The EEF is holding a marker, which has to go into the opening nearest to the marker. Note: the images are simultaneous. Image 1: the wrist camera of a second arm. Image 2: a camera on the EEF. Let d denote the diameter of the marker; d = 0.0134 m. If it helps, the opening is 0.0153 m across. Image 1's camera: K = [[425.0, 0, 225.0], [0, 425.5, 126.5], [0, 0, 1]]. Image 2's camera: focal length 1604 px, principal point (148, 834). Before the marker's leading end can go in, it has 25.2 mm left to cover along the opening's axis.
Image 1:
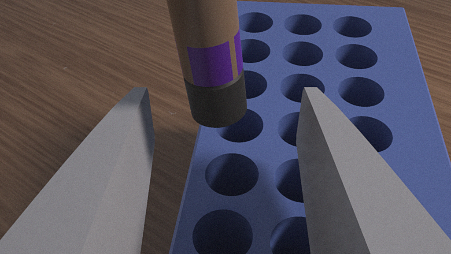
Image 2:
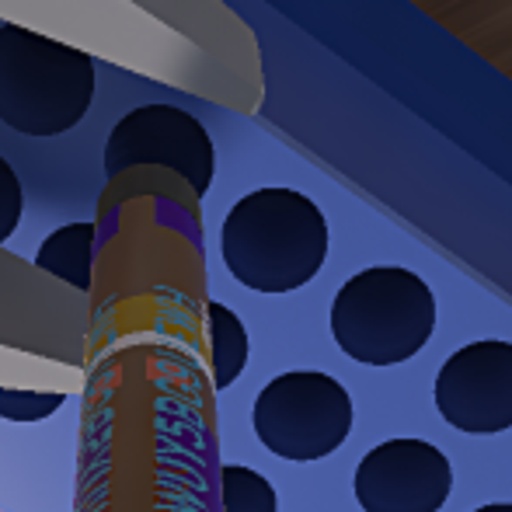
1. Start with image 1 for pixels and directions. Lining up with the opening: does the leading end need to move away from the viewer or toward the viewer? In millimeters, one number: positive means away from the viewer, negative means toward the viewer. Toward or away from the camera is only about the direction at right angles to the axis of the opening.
0.6

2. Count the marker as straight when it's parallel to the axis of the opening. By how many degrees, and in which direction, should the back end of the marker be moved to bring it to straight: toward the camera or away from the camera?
3°, toward the camera

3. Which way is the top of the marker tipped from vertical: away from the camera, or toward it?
away

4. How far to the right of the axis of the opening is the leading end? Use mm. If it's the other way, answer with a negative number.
-2.5

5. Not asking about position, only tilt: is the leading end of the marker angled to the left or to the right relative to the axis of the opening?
right

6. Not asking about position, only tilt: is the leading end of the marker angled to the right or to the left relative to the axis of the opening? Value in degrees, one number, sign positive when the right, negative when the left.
5
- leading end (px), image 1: (219, 111)
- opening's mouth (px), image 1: (231, 173)
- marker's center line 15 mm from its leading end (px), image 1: (211, 59)
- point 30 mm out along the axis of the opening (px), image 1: (229, 94)
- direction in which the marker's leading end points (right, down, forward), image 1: [0.11, 0.72, 0.68]
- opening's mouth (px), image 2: (159, 161)
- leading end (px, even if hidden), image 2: (148, 216)
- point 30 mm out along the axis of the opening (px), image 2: (141, 251)
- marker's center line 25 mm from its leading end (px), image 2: (148, 291)
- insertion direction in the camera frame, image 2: [0.08, -0.68, 0.73]
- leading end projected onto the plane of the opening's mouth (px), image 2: (163, 143)
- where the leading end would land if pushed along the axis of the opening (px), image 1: (223, 175)
